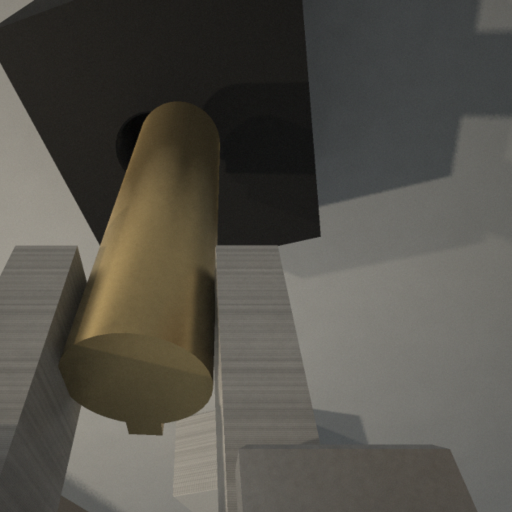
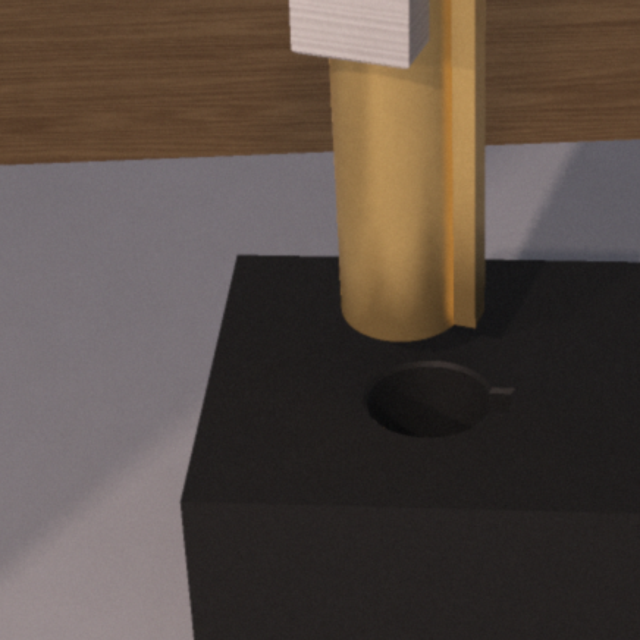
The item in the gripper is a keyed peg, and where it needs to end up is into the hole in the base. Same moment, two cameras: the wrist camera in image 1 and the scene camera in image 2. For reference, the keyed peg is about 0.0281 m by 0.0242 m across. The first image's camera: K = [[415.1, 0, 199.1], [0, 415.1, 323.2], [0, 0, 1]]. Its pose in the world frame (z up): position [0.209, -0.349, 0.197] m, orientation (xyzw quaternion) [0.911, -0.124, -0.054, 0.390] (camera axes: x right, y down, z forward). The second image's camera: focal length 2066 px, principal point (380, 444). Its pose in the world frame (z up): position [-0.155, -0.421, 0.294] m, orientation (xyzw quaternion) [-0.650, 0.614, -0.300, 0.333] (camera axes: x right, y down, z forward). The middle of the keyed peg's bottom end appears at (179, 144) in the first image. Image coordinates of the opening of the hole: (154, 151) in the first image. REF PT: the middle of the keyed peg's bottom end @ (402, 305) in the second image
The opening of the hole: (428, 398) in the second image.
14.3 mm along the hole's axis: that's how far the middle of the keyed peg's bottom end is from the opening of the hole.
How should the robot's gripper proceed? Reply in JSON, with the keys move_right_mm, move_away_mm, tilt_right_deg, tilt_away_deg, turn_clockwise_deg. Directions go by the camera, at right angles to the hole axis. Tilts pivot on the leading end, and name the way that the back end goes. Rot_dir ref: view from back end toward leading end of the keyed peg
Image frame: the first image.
{"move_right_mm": -7.7, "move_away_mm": 10.1, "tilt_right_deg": 2, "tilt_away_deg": -1, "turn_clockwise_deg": -16}
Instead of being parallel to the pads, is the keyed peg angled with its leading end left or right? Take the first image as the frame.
Right
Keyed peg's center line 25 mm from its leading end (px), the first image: (172, 185)
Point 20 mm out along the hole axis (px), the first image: (149, 179)
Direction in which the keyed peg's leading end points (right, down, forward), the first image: [0.05, -0.73, 0.69]
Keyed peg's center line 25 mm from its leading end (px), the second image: (399, 197)
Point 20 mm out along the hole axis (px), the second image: (428, 313)
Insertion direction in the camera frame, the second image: [0.02, 0.80, 0.60]
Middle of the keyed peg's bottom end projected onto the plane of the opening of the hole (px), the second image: (403, 364)
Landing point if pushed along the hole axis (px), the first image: (181, 125)
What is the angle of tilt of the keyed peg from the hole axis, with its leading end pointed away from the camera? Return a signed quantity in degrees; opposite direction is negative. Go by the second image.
2
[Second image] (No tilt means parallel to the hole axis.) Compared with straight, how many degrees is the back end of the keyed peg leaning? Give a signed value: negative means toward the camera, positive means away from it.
-2°
